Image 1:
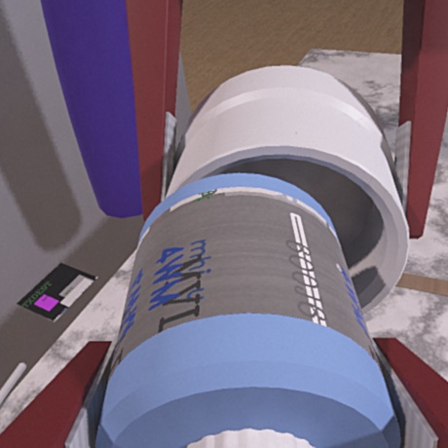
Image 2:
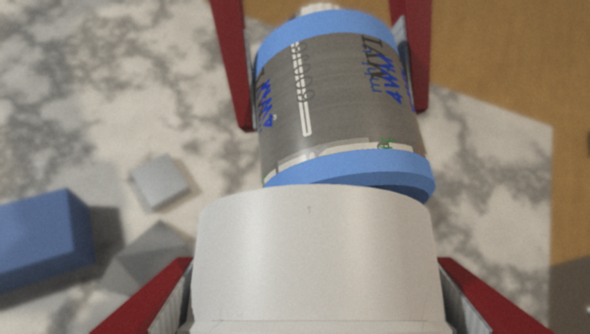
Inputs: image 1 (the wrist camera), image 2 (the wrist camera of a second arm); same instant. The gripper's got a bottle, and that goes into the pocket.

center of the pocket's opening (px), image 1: (278, 255)
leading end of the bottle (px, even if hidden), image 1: (237, 253)
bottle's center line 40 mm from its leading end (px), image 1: (246, 431)
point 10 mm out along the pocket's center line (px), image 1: (278, 288)
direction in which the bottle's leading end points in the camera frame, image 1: [-0.01, -0.58, 0.82]
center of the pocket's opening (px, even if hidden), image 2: (313, 223)
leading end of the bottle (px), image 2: (349, 212)
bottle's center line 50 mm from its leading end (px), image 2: (321, 50)
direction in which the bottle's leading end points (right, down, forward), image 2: [0.11, 0.92, -0.38]
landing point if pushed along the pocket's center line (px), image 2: (350, 221)
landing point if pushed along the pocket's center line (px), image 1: (238, 246)
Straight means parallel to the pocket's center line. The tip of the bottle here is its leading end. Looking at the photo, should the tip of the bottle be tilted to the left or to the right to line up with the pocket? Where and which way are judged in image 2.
To the left.
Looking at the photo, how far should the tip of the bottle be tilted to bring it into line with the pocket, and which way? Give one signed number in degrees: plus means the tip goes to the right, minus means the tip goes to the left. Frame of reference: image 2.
-6°
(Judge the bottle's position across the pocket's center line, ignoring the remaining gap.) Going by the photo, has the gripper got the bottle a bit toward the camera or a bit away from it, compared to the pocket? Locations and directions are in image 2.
A bit toward the camera, 1.0 mm.
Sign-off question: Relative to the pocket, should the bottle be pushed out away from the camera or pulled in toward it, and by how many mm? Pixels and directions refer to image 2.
Out away from the camera, 1.0 mm
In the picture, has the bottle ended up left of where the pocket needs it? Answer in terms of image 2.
No
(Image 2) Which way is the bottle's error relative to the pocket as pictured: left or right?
Right
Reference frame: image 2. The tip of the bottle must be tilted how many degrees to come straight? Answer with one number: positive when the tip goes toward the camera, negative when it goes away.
+2°
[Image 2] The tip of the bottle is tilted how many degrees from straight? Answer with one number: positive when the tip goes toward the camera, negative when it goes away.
-2°
